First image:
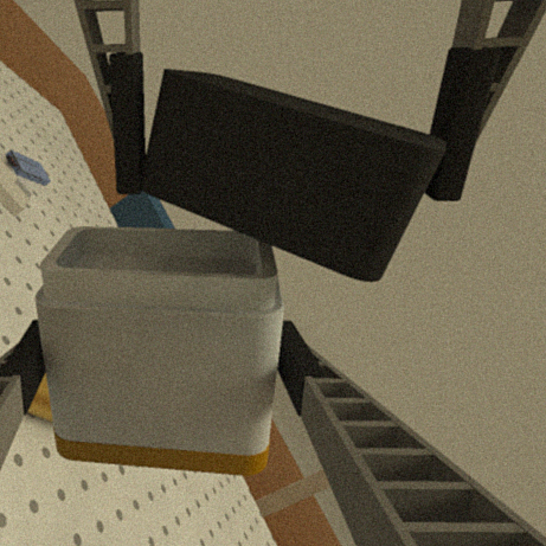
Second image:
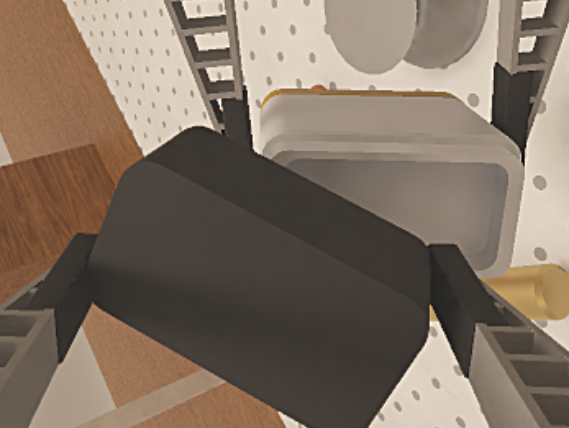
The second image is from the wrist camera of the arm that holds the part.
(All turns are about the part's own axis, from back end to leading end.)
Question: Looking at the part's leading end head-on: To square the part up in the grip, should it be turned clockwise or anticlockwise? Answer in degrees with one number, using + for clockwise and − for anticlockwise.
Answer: 23
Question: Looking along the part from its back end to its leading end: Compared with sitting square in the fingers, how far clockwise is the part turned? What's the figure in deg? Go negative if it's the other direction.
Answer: 23
